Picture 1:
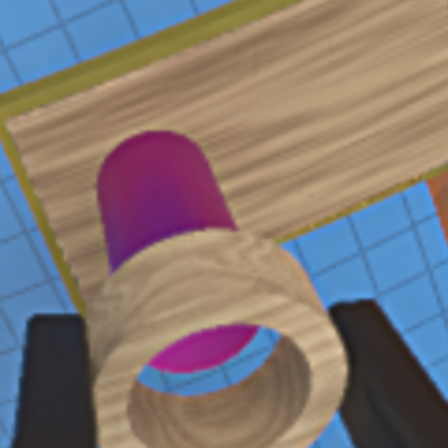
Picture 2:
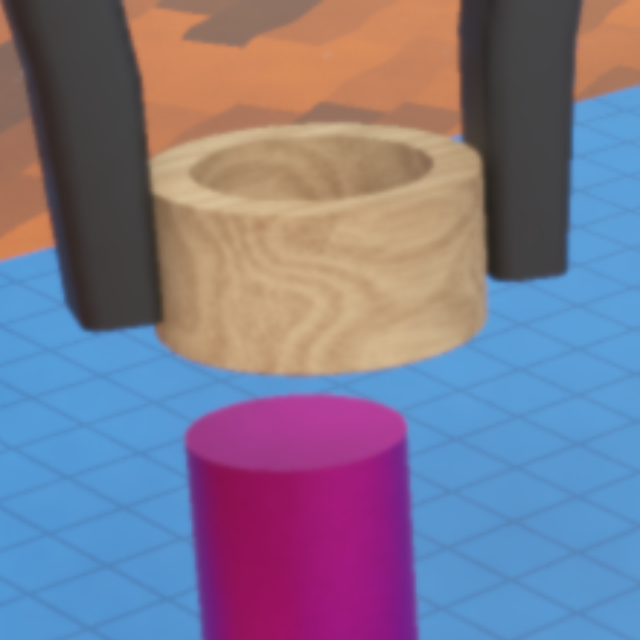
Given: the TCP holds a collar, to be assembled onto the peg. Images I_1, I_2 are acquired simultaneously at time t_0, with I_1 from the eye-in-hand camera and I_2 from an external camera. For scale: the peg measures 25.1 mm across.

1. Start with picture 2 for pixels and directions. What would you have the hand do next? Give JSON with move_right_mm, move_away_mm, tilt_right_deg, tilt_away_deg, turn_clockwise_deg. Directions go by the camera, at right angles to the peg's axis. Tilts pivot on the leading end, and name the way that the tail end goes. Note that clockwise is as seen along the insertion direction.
{"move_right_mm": -3.7, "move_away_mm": 6.7, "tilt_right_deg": 0, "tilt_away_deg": 0, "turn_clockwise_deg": 0}
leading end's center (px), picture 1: (200, 329)
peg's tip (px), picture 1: (193, 315)
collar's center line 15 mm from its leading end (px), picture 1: (217, 388)
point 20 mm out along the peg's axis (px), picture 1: (213, 386)
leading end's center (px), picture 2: (322, 322)
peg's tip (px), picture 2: (296, 431)
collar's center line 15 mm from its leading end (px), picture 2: (313, 189)
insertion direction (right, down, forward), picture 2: [0.00, 0.91, 0.42]
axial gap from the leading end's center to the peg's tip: 14.9 mm
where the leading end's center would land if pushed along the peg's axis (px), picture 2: (330, 449)
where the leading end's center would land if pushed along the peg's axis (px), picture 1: (185, 280)
